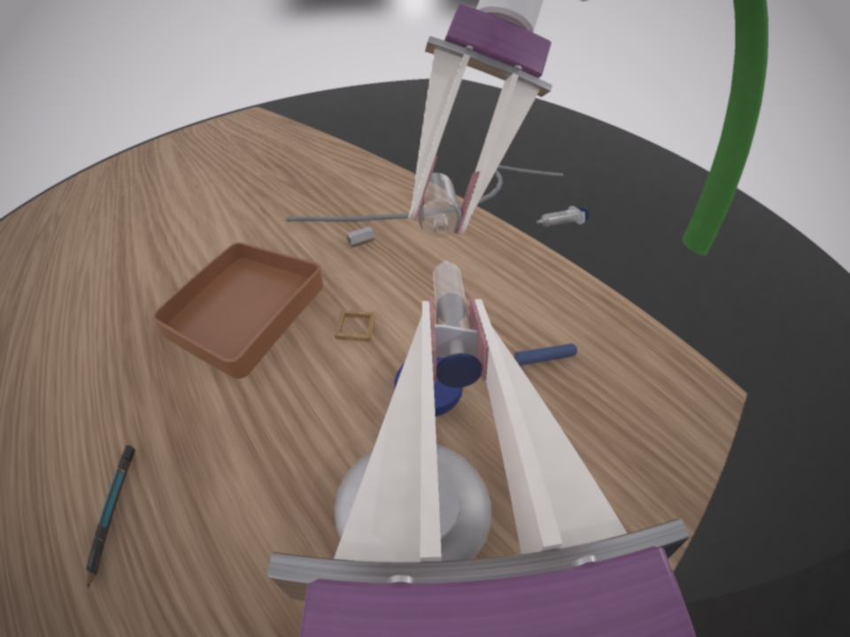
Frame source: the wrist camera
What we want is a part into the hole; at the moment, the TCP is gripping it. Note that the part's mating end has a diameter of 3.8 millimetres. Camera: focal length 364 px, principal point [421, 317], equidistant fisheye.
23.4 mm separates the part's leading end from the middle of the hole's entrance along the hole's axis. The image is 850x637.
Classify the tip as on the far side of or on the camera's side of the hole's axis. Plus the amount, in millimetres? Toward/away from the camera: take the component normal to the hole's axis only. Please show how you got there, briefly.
Tip at [445, 262], hole at [441, 228]
Gap along the axis ≈ 23.4 mm
Pushed straight in, it lands at [442, 243]
Its miss has a component of 14.9 px away from the camera
Scale that way ≈ 1.52 px/mm
Offset = 14.9 / 1.52 = 9.8 mm
=> 9.8 mm to the far side
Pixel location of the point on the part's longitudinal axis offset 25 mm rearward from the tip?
[448, 287]
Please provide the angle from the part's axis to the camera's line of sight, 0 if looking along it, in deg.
29
